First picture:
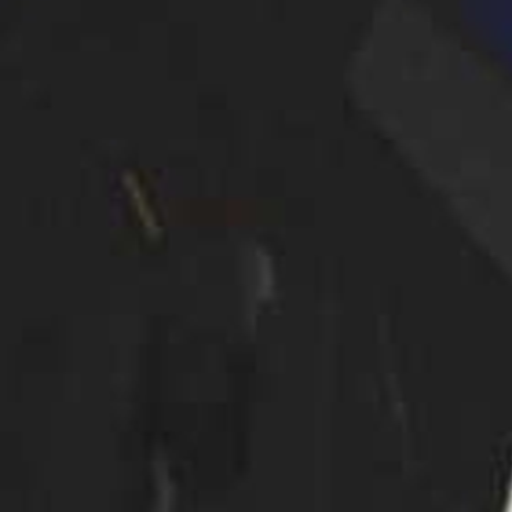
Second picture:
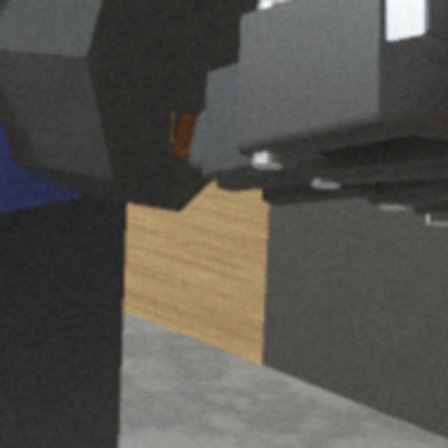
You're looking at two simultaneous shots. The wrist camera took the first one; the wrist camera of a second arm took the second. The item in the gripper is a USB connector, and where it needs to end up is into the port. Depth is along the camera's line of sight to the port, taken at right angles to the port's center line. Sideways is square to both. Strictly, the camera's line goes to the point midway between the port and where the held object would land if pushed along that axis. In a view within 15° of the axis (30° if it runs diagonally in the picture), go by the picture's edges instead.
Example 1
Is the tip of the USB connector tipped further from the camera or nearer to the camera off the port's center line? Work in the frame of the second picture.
further
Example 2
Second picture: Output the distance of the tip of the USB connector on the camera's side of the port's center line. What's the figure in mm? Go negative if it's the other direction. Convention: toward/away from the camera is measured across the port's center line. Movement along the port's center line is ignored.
11
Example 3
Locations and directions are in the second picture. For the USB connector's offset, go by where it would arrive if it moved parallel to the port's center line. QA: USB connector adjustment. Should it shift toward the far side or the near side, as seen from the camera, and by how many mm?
Far side, 11 mm
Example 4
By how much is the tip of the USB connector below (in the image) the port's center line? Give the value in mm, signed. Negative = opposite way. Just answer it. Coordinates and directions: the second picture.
1
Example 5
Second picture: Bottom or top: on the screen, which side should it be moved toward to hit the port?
top
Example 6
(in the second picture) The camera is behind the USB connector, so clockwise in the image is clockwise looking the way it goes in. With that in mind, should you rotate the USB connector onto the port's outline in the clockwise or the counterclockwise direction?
Rotate it in the counterclockwise direction.
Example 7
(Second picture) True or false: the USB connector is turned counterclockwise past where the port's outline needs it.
False
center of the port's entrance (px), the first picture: (138, 210)
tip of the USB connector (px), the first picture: (230, 251)
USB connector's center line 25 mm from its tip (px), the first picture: (199, 449)
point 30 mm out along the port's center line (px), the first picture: (4, 445)
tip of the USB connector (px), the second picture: (179, 134)
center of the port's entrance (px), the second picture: (175, 128)
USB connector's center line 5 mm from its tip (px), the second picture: (198, 138)
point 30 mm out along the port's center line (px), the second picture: (309, 145)
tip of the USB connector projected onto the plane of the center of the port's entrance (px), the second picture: (146, 130)
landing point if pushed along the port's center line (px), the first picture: (256, 196)
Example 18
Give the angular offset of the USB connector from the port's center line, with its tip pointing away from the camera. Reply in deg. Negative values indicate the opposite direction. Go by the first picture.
9
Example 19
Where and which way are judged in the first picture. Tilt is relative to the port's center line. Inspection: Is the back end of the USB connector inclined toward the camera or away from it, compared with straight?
The back end is inclined 9° toward the camera.
